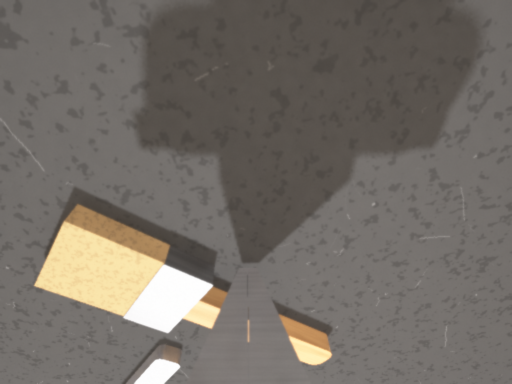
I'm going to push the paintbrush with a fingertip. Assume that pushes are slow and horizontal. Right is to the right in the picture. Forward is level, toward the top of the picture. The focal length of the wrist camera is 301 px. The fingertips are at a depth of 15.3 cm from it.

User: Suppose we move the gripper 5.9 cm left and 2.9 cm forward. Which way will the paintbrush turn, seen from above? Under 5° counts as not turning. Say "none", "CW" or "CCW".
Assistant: none

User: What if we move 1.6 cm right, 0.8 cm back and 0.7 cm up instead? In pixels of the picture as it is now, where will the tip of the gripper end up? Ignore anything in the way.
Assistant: (279, 293)

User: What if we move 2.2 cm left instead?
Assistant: (205, 274)

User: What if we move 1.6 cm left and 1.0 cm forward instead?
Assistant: (215, 258)

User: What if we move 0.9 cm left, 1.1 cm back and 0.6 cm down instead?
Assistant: (232, 279)
